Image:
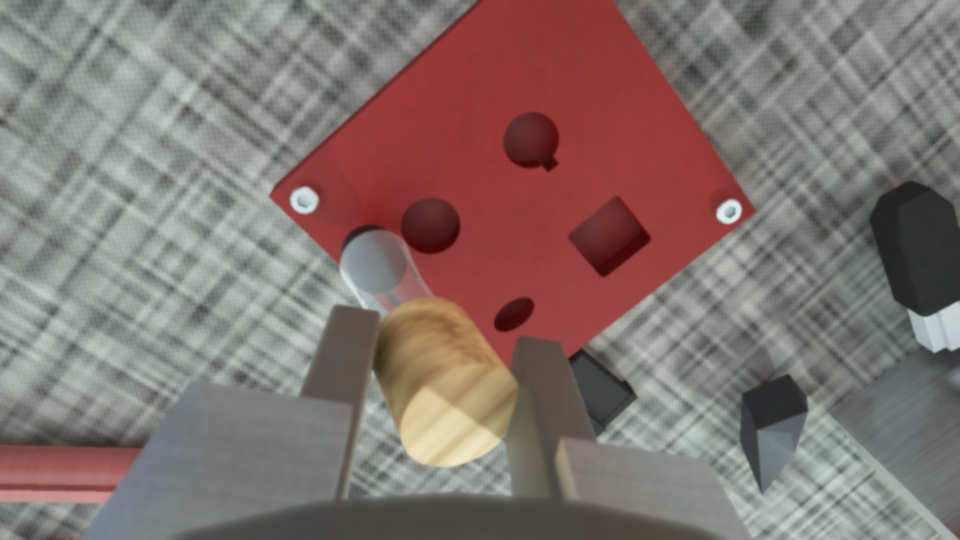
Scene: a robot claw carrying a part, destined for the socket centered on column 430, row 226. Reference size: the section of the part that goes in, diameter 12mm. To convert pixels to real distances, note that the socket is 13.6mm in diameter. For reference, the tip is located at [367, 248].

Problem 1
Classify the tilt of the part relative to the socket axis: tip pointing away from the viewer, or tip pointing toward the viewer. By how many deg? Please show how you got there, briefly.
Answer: Tip at [367, 248]
50 mm back along its center line: [446, 387]
If it were straight, that would be at [360, 363]
The difference has a component of 38.5 px away from the viewer
At about 5.54 px/mm, that's 38.5 / 5.54 = 6.9 mm
Its rear end leans asin(6.9 / 50) = 8° that way, so its tip points toward the viewer
Answer: 8 degrees toward
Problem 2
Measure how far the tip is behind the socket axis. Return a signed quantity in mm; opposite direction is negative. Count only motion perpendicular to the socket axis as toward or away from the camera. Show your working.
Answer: Tip at [367, 248], socket at [430, 226]
Gap along the axis ≈ 6.6 mm
Pushed straight in, it lands at [368, 237]
Its miss has a component of 7.7 px away from the viewer
Scale that way ≈ 4.17 px/mm
Offset = 7.7 / 4.17 = 1.8 mm
Answer: 1.8
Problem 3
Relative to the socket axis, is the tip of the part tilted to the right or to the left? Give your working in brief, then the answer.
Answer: Tip at [367, 248]
50 mm back along its center line: [446, 387]
If it were straight, that would be at [360, 363]
The difference has a component of 83.4 px to the right
At about 6.44 px/mm, that's 83.4 / 6.44 = 13.0 mm
Its rear end leans asin(13.0 / 50) = 15° that way, so its tip points to the left
Answer: Left
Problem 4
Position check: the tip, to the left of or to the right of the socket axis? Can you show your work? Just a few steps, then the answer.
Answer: Tip at [367, 248], socket at [430, 226]
Gap along the axis ≈ 6.6 mm
Pushed straight in, it lands at [368, 237]
Its miss has a component of 63.4 px to the left
Scale that way ≈ 4.43 px/mm
Offset = 63.4 / 4.43 = 14.3 mm
Answer: Left
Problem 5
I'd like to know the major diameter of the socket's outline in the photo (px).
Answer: 60
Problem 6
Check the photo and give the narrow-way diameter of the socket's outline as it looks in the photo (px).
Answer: 56
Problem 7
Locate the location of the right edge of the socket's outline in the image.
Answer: [460, 224]
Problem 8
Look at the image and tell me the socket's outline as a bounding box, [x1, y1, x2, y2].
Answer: [400, 197, 460, 254]
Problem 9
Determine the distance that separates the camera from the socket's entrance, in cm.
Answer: 15.9 cm
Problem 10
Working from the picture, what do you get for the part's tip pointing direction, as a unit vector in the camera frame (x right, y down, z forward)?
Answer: [-0.38, -0.48, 0.79]
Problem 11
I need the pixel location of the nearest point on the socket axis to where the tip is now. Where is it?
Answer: [432, 236]
